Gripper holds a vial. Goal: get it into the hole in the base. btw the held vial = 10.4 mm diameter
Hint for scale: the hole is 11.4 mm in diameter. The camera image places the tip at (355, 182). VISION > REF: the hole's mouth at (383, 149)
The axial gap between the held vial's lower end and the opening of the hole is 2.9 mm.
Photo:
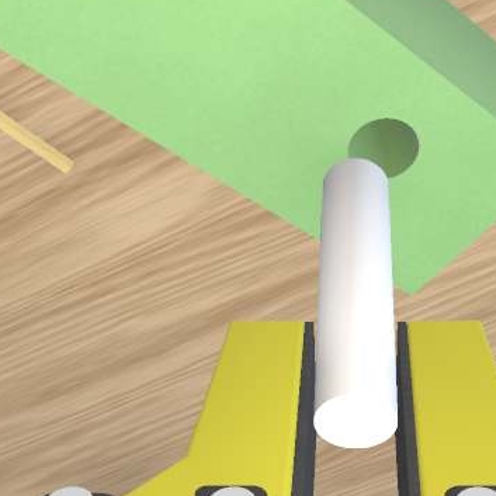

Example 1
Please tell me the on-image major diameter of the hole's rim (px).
73

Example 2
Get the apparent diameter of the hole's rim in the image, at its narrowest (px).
60

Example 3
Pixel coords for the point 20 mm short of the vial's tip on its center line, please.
(355, 265)

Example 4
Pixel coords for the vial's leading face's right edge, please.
(384, 177)

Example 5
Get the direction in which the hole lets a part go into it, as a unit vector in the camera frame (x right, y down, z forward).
[-0.12, -0.71, 0.70]

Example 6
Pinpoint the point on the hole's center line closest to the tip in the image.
(386, 160)

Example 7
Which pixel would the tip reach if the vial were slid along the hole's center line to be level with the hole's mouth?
(353, 172)

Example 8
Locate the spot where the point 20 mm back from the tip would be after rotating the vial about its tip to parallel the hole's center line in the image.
(373, 265)

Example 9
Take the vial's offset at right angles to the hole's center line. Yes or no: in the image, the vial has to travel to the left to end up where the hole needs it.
No

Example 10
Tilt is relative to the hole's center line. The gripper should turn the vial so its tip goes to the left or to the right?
So the tip goes to the left.

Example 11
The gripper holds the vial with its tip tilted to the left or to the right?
The tip is tilted to the right.

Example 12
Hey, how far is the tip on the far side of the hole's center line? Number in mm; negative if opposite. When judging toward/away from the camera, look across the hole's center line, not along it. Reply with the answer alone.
+2.8
